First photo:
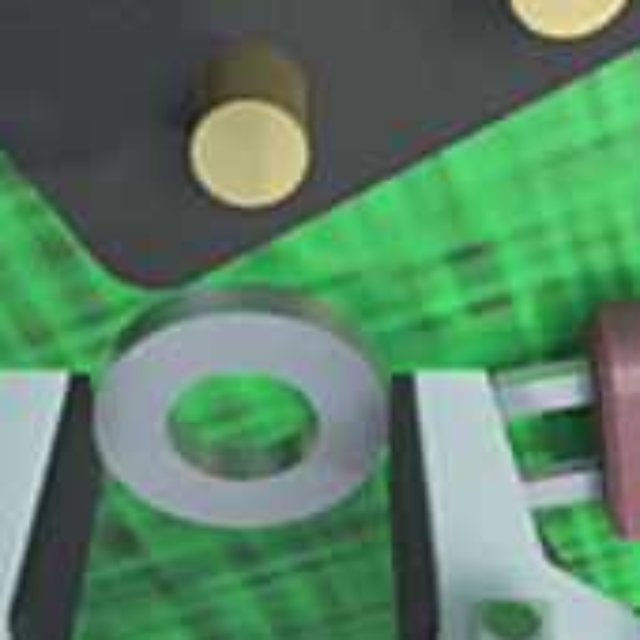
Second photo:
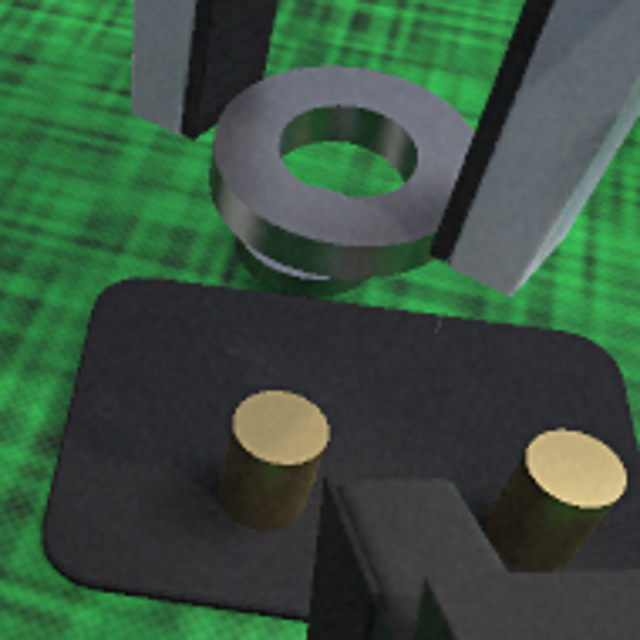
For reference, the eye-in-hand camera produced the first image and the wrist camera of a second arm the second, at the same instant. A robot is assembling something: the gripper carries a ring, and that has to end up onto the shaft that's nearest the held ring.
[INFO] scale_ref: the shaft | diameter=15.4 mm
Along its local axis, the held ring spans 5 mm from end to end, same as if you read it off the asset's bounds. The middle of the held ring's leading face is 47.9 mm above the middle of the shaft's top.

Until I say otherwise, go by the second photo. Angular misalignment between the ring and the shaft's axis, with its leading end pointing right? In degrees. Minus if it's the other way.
0
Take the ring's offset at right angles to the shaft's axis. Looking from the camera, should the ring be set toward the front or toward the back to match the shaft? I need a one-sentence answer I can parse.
It should be set toward the back.
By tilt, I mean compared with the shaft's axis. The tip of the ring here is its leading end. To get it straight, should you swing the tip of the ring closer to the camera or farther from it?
closer
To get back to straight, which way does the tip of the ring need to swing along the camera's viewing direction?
Toward the camera
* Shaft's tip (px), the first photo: (249,154)
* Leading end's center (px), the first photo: (242,394)
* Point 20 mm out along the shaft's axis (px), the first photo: (246,232)
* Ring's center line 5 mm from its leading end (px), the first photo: (242,426)
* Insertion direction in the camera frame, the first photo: [-0.01, -0.65, 0.76]
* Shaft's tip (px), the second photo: (280,426)
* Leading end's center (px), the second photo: (338,186)
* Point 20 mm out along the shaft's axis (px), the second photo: (305,337)
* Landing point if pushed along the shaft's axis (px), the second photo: (269,439)
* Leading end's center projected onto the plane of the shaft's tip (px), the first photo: (251,177)
